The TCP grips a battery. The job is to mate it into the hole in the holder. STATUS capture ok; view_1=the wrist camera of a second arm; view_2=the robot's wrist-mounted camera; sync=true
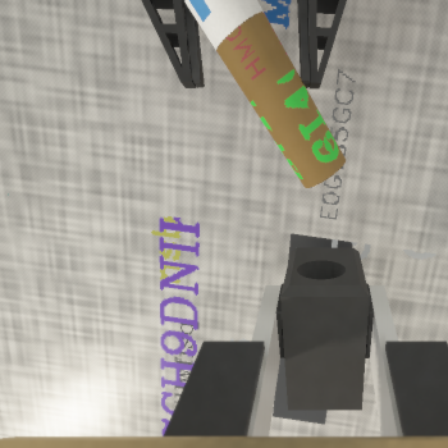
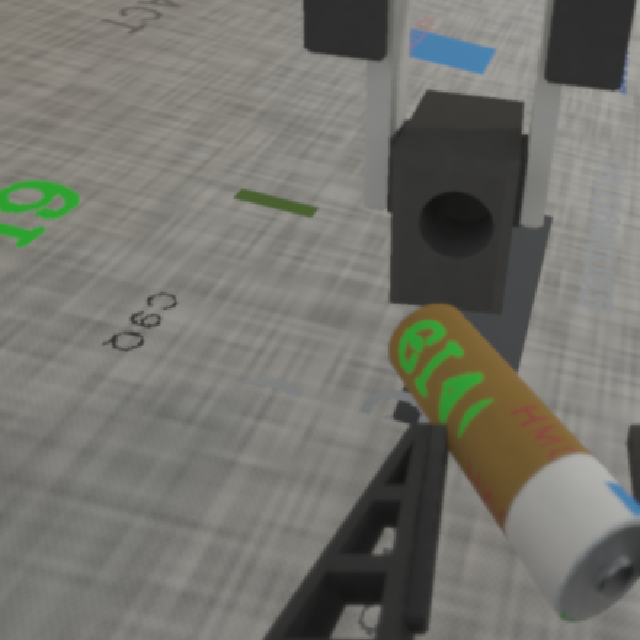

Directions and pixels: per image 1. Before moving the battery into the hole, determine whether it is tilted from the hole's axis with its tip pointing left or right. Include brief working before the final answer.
Tip at (325, 174)
30 mm back along its center line: (262, 70)
If it were straight, that would be at (325, 48)
The difference has a component of 62.9 px left
At about 3.96 px/mm, that's 62.9 / 3.96 = 15.9 mm
Its rear end leans asin(15.9 / 30) = 32° that way, so its tip points right
So: Right

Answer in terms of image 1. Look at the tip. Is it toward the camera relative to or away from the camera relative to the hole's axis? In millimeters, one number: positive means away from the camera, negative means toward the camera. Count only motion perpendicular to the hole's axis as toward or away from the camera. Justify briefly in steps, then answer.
Image 1: tip at (325, 174), hole at (321, 269)
Image 2: tip at (427, 339), hole at (456, 225)
Let g be the gap along the axis, d the offset away from image 1's camera, and s the offset to the right in image 1
s ≈ 1.3 mm
In image 1 it looks 27.6 mm out along the axis: 0.92 g + 0.38 d = 27.6
In image 2 it looks 20.0 mm out along the axis: 0.48 g + 0.87 d + 0.13 s = 20.0
Solving: g = 26.7 mm, d = 8.1 mm
So: 8.1

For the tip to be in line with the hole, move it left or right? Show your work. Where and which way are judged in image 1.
Tip at (325, 174), hole at (321, 269)
Gap along the axis ≈ 26.4 mm
Pushed straight in, it lands at (325, 259)
Its miss has a component of 4.1 px right
Scale that way ≈ 3.14 px/mm
Offset = 4.1 / 3.14 = 1.3 mm
So: Left

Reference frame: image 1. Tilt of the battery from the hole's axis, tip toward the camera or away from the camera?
Away
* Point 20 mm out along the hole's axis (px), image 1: (321, 203)
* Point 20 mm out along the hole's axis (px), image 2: (443, 279)
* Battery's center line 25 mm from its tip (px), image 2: (499, 431)
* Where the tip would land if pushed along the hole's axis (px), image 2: (447, 260)
